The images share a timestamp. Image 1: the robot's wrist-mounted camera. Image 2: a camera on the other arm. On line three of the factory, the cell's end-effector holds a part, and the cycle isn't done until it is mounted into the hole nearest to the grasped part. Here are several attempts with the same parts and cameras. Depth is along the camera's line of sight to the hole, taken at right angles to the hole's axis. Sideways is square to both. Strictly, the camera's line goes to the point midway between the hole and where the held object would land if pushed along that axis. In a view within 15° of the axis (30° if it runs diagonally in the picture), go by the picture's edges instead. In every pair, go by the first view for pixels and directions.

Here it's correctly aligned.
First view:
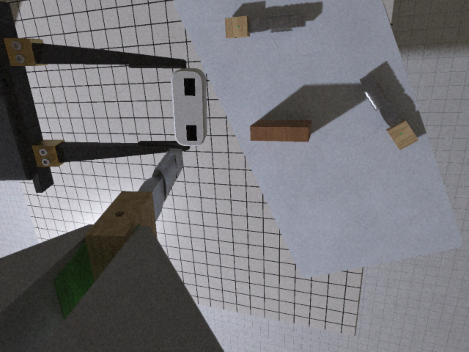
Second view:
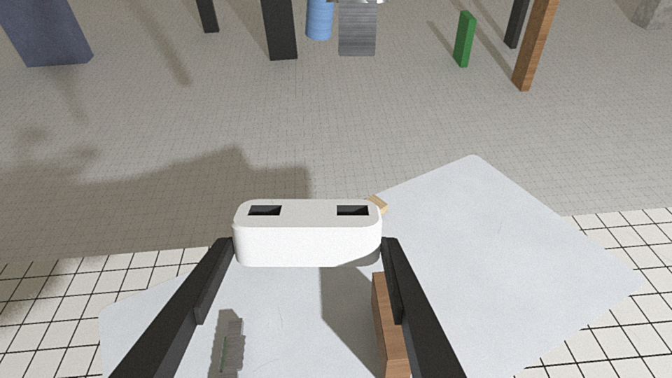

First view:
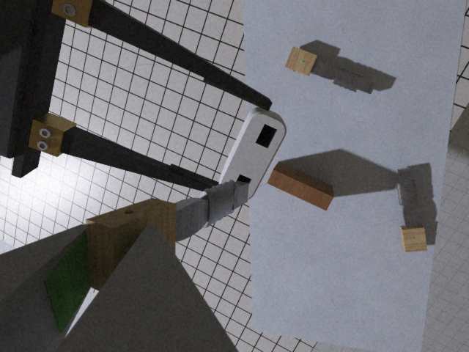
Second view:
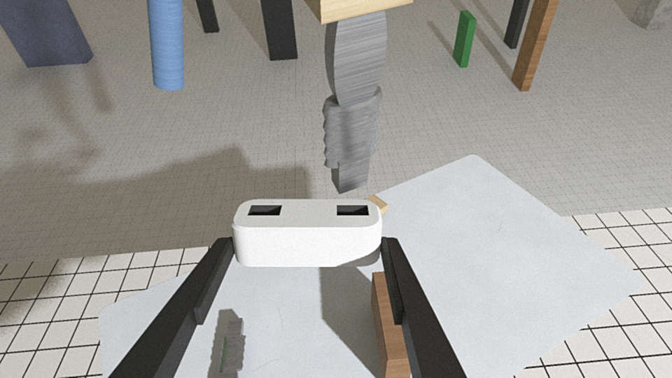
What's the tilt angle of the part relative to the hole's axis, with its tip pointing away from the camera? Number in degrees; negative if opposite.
12
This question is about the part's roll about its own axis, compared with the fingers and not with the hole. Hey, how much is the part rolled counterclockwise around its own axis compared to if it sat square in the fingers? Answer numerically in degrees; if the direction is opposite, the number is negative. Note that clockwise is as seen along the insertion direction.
-3
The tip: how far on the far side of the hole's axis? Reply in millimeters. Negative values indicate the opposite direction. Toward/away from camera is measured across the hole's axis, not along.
-1.2

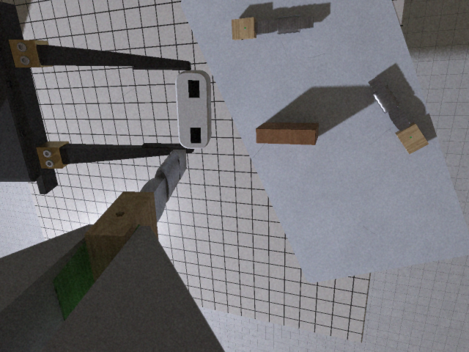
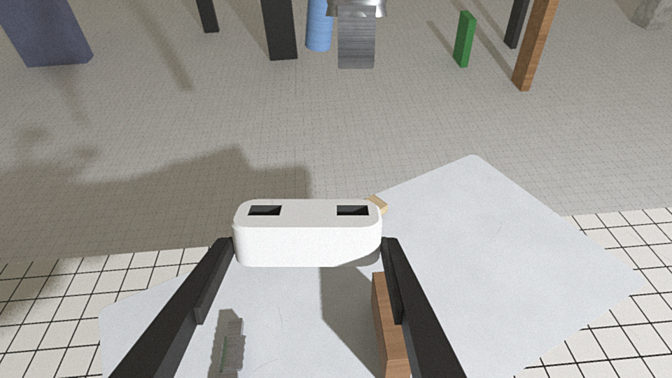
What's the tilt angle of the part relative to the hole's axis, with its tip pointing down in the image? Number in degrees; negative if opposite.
0
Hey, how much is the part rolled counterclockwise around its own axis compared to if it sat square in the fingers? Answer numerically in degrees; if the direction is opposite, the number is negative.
0
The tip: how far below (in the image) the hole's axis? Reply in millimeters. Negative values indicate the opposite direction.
-0.1
